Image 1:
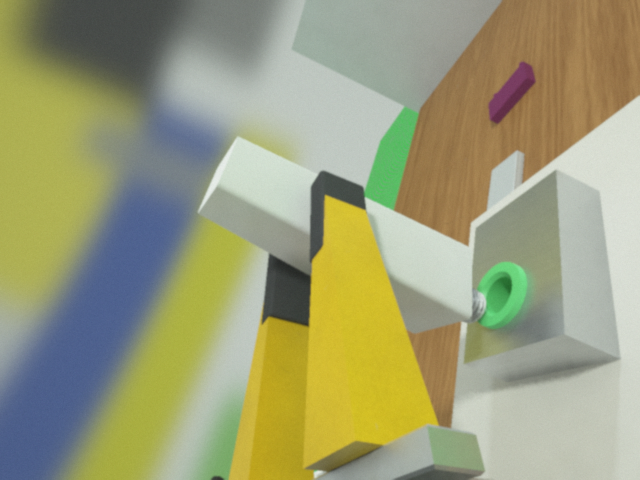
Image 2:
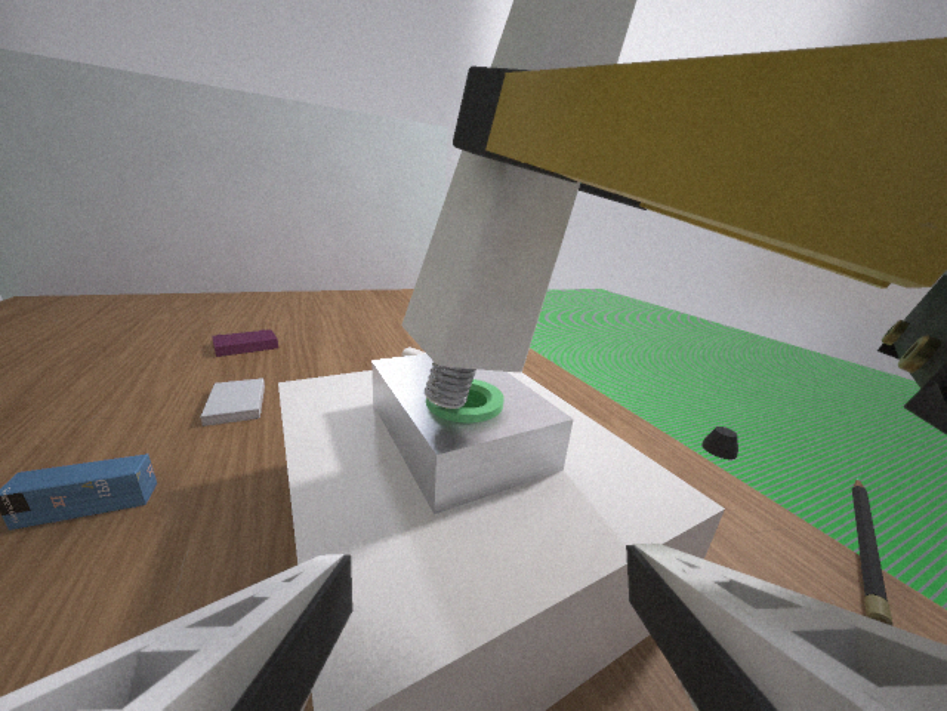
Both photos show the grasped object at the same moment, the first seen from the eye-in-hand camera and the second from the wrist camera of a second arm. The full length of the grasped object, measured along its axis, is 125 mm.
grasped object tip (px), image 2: (444, 397)

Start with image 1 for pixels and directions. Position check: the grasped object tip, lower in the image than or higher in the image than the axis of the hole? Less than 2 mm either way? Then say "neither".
lower
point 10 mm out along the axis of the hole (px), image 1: (475, 284)
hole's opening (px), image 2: (465, 394)
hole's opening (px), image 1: (495, 293)
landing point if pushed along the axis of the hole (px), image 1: (478, 309)
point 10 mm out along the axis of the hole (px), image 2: (466, 371)
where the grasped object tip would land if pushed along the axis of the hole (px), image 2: (443, 405)
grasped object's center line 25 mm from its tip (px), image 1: (432, 286)

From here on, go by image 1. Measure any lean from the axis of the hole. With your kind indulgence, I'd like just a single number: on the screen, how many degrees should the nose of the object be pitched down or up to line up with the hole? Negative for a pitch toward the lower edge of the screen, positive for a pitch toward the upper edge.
+3°

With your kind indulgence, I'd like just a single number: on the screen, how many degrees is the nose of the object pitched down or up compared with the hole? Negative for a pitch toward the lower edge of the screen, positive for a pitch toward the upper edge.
-3°
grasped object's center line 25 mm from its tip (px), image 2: (465, 334)
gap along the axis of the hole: 3.0 mm

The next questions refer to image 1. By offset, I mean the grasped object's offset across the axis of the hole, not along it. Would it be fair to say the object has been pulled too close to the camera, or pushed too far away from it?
pushed

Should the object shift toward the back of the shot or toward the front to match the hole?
Toward the front

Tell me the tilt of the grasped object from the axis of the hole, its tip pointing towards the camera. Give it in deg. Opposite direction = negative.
-14

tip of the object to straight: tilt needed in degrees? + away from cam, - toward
-14°
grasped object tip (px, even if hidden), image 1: (472, 307)

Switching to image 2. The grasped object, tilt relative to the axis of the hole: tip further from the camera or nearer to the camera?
nearer

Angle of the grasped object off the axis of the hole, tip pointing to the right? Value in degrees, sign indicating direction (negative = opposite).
-14
